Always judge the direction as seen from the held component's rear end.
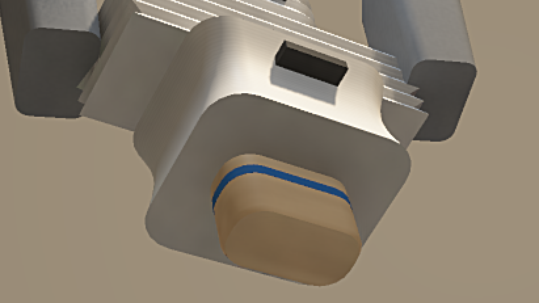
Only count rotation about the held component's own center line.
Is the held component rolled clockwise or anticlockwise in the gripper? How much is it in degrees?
anticlockwise, 16 deg
